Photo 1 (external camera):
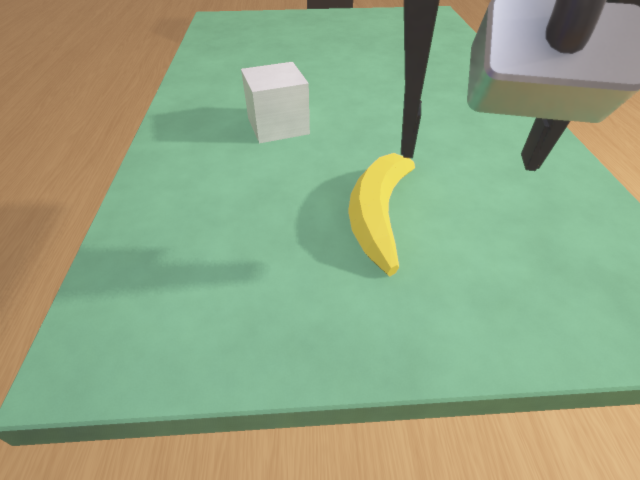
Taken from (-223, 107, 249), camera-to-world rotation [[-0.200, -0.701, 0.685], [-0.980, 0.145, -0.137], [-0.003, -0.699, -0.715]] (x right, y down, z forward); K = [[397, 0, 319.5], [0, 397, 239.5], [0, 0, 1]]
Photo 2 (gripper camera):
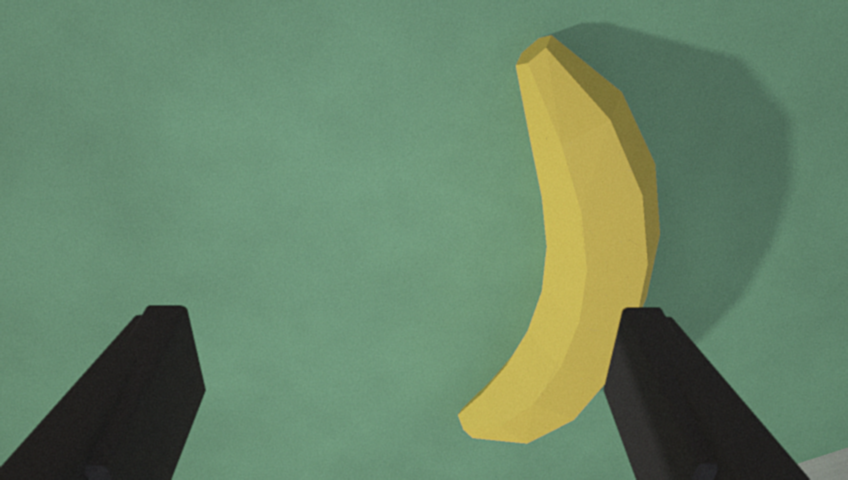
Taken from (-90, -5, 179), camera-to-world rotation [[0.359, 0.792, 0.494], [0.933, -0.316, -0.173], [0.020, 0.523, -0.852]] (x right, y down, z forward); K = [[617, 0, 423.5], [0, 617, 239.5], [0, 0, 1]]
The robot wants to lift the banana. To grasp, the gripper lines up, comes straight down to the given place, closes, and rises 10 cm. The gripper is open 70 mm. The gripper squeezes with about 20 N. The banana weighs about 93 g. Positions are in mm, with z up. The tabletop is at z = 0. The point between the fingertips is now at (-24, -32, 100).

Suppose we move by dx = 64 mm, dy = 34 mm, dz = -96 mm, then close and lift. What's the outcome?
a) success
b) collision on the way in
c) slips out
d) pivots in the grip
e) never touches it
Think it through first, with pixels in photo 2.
Open fingertips: (467, 265) and (670, 266)
Their height above the table: 4 mm
Way in: clear.
The fingers overlap it by 27 mm from their tips.
Width at the pads: 36 mm
Once gripped, the pads press on it about 5° from head-on.
Weight: about 93 g
Center of mass: (571, 290), 7 mm horizontally from the middle of where it's gripped
The pads can hold that.
Answer: a

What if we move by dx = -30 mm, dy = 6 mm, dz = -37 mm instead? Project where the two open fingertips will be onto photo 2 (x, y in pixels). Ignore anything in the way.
(195, 101) and (555, 105)

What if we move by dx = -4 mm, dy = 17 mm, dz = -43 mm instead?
(313, 181) and (630, 184)

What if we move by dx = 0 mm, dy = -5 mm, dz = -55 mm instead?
(246, 204) and (531, 207)

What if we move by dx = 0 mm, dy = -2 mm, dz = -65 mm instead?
(264, 182) and (533, 184)
